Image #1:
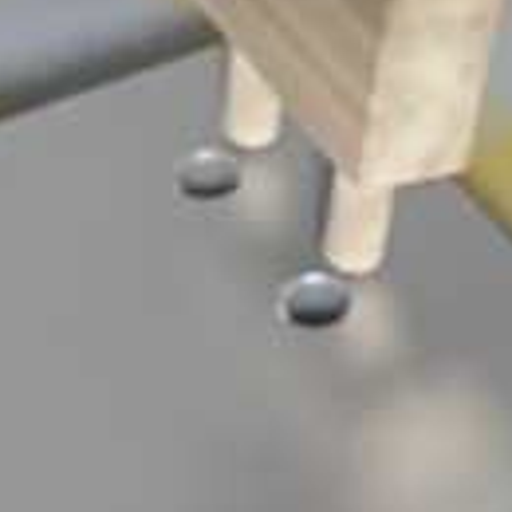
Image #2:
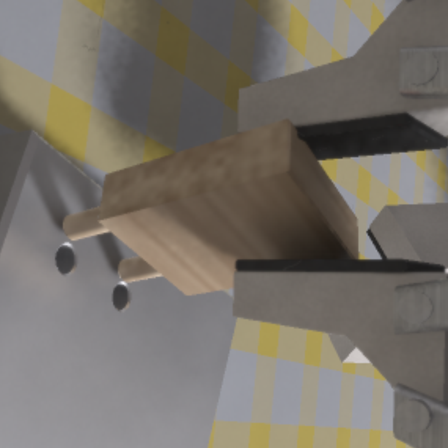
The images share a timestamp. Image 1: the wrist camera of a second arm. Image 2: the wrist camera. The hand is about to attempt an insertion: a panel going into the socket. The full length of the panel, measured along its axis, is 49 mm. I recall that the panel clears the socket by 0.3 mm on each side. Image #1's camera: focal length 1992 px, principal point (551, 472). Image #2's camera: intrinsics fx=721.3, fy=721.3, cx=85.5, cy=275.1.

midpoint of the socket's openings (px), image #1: (260, 236)
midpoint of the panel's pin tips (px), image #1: (298, 194)
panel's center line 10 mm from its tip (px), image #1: (312, 100)
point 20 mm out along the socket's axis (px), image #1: (244, 50)
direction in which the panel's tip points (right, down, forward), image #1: [-0.21, 0.73, 0.65]
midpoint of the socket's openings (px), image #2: (95, 278)
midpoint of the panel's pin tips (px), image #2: (97, 250)
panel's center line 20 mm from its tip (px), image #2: (180, 231)
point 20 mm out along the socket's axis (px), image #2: (174, 280)
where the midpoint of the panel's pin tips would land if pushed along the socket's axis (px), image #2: (95, 250)
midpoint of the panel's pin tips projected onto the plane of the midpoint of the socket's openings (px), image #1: (298, 199)
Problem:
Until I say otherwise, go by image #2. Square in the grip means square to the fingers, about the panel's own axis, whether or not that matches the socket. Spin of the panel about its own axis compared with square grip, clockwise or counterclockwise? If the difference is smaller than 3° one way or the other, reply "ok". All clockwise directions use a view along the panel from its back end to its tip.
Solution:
clockwise
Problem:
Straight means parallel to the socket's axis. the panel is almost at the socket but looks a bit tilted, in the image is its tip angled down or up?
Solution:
its tip is angled down.
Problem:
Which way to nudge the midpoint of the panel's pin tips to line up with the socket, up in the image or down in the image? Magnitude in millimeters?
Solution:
6 mm down
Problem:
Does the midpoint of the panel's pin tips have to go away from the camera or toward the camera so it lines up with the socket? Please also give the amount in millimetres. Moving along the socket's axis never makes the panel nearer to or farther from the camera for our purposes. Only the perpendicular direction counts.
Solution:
0 mm
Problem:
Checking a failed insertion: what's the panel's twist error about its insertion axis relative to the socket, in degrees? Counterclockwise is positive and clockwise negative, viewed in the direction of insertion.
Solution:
-2°
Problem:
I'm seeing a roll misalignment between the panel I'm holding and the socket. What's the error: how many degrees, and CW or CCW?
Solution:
2° CW
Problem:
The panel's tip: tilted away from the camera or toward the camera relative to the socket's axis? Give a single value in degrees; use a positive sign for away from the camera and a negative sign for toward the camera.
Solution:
-5
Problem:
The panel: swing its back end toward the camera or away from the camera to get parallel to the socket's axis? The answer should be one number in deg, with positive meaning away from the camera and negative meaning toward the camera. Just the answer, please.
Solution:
-5
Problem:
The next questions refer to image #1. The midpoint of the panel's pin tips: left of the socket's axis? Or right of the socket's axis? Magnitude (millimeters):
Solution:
4 mm right
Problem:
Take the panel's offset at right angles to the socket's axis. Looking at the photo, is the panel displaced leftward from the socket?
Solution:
No
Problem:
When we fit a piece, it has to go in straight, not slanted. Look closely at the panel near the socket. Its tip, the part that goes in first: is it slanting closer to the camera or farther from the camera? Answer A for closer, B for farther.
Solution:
A
